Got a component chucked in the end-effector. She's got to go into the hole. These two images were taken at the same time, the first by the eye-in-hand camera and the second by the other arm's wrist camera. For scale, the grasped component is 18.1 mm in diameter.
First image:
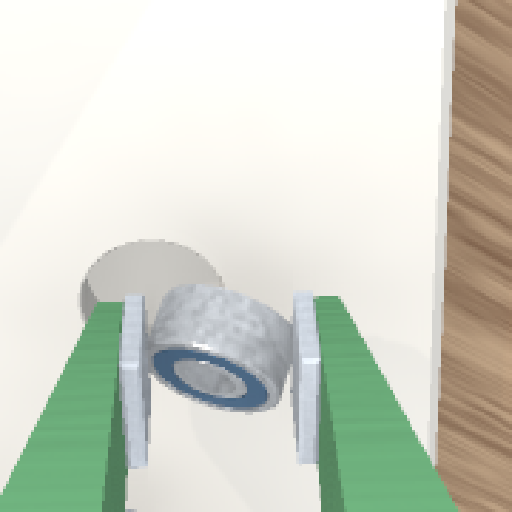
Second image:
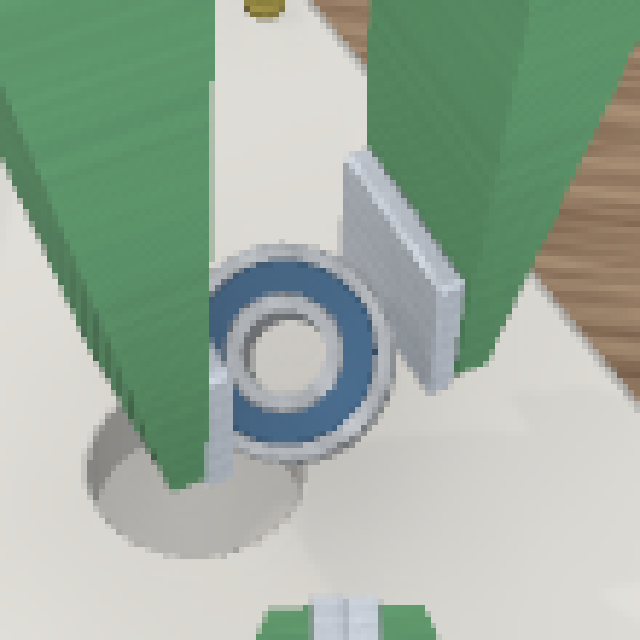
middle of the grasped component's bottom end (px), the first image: (230, 323)
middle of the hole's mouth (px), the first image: (153, 303)
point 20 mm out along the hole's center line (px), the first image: (147, 397)
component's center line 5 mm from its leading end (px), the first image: (217, 357)
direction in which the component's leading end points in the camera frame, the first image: [0.30, -0.84, 0.46]
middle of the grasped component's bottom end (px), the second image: (292, 360)
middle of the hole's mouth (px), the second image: (196, 463)
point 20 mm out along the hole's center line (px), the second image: (188, 317)
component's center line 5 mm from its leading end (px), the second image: (287, 355)
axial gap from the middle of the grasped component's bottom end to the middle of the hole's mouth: 7.1 mm
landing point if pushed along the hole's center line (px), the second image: (291, 409)
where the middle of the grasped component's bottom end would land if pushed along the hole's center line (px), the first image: (228, 292)
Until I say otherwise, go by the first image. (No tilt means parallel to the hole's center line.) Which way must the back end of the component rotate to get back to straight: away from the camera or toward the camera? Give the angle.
Toward the camera, 29°
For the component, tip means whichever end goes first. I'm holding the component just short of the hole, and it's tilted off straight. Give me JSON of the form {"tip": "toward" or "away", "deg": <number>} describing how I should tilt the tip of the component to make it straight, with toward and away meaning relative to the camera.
{"tip": "away", "deg": 29}
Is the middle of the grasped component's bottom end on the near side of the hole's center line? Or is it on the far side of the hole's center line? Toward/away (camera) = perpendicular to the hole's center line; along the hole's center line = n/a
near side
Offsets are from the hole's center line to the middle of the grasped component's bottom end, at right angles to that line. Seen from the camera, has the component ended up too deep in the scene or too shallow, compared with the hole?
Too shallow
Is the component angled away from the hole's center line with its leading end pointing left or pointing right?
right
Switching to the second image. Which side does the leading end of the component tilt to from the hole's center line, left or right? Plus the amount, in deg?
6 deg right
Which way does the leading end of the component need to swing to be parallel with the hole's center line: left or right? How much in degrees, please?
6 deg left
